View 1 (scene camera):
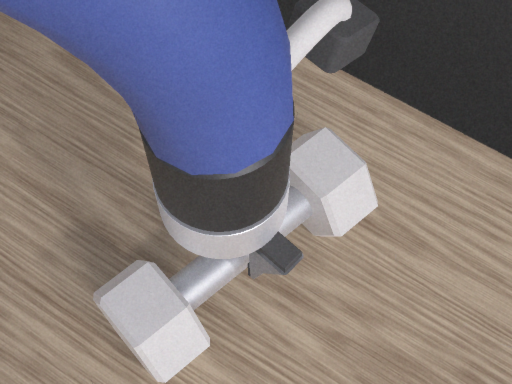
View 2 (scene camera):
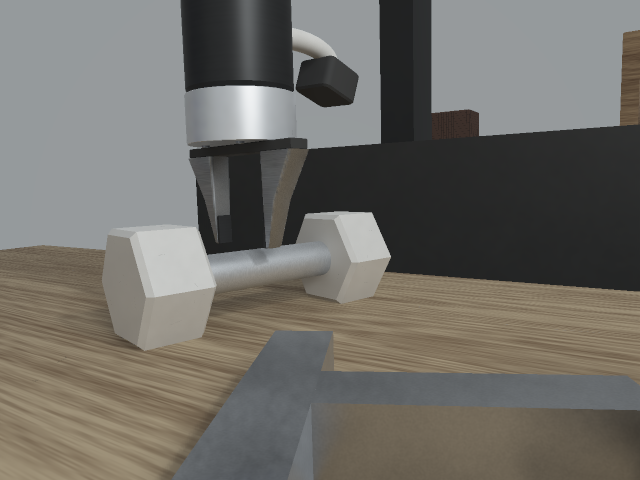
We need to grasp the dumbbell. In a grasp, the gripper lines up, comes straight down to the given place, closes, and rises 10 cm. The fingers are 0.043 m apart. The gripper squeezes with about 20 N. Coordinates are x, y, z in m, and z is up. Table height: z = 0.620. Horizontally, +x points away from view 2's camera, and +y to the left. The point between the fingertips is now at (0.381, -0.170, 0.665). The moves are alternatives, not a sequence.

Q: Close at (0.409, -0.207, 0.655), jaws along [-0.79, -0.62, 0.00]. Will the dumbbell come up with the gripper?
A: No.

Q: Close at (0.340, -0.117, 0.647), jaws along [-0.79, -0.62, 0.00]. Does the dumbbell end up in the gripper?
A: No.

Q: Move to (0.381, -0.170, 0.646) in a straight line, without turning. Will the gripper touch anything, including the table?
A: No.

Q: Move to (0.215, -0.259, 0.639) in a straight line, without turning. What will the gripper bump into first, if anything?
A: The dumbbell

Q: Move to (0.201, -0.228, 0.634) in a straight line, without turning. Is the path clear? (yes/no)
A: no
